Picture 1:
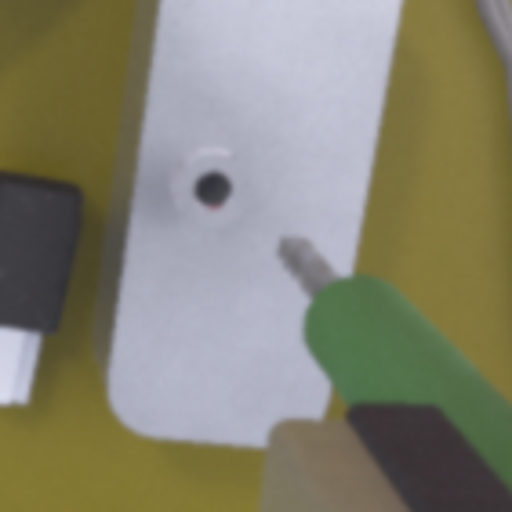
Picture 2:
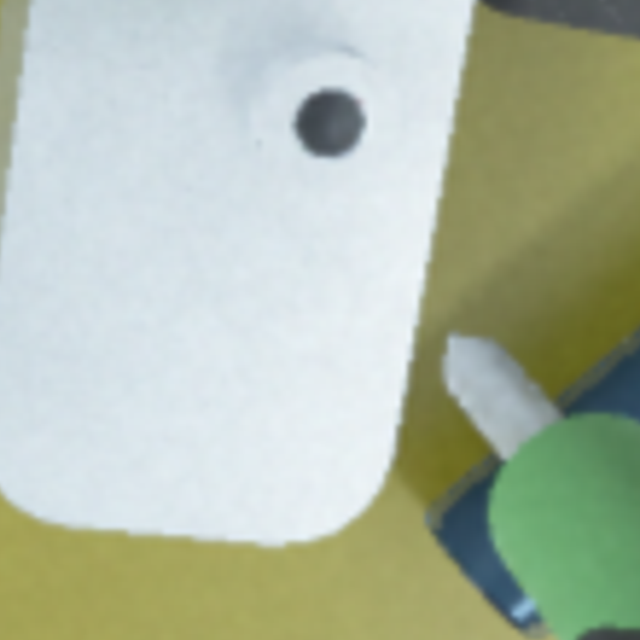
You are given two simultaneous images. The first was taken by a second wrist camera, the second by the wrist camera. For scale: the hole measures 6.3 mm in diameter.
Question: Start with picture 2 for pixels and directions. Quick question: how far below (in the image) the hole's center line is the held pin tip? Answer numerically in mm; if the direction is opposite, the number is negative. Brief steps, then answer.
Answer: Tip at (453, 339), hole at (331, 124)
Gap along the axis ≈ 44.4 mm
Pushed straight in, it lands at (328, 173)
Its miss has a component of 49.1 px toward the bottom of the picture
Scale that way ≈ 10.9 px/mm
Offset = 49.1 / 10.9 = 4.5 mm
=> 4.5

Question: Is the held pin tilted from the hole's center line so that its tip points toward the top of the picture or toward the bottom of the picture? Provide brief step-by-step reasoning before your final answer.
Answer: Tip at (453, 339)
30 mm back along its center line: (576, 491)
If it were straight, that would be at (576, 504)
The difference has a component of 12.4 px toward the top of the picture
At about 15.25 px/mm, that's 12.4 / 15.25 = 0.8 mm
Its back end leans asin(0.8 / 30) = 2° that way, so its tip points toward the bottom of the picture
=> Down
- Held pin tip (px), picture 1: (282, 237)
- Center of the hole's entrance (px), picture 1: (213, 190)
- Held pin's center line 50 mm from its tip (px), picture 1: (410, 389)
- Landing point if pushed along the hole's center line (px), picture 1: (214, 164)

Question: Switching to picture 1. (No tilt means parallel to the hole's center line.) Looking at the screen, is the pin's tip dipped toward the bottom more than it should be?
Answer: No

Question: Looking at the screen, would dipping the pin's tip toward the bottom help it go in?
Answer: Yes
